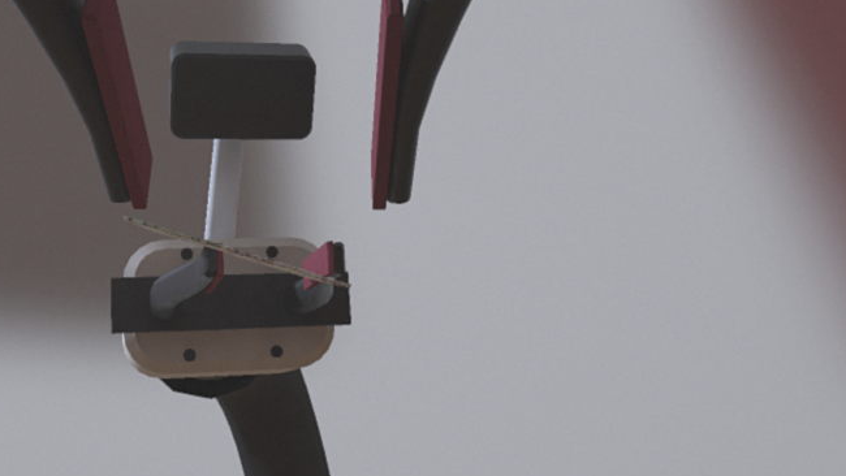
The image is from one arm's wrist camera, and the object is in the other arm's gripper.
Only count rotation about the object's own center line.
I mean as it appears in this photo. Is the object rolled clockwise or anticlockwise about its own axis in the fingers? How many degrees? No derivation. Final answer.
18 degrees clockwise
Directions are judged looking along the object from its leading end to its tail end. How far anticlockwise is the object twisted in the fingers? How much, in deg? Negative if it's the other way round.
-18
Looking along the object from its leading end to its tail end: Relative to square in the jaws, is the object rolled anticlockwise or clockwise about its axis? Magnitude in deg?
18 degrees clockwise
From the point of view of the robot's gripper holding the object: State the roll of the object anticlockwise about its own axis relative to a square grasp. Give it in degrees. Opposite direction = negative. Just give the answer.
18
